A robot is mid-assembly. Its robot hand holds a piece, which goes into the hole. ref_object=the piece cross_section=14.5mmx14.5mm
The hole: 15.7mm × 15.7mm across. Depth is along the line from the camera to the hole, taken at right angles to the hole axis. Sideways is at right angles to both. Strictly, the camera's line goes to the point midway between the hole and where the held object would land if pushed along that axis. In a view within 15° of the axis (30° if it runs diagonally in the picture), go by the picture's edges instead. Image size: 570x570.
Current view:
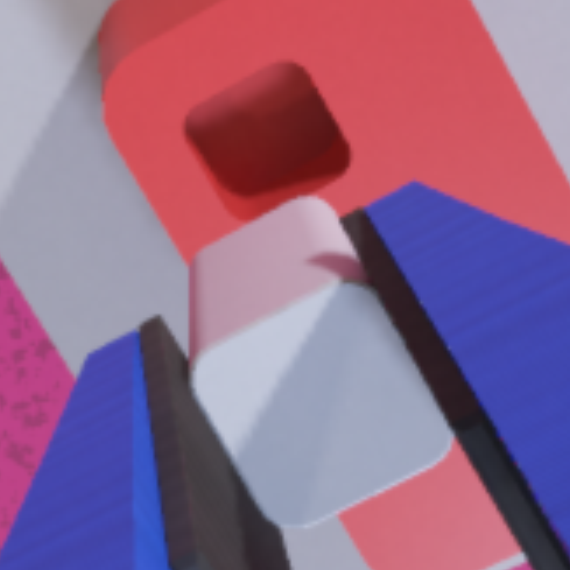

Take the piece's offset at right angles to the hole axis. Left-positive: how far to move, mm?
-3.8 mm
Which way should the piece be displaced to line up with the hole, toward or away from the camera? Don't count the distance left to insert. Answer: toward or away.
toward
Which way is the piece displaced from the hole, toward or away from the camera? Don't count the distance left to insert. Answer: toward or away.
away
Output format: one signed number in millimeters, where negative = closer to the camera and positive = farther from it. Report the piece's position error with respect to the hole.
3.2
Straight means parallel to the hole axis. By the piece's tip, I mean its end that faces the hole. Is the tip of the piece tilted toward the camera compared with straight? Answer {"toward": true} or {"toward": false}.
{"toward": false}
